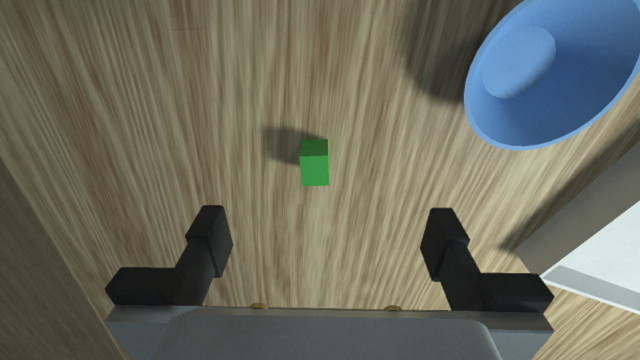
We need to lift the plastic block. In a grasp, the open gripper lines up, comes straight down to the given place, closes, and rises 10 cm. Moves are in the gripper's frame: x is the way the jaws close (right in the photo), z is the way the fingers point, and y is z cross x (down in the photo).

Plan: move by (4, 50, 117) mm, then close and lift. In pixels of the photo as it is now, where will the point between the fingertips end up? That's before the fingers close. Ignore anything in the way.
(330, 176)

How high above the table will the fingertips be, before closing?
19 mm

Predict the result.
It's held firmly, and lifts cleanly.

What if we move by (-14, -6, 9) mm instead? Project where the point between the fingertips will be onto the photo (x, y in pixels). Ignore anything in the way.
(294, 202)

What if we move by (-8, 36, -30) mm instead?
(306, 341)
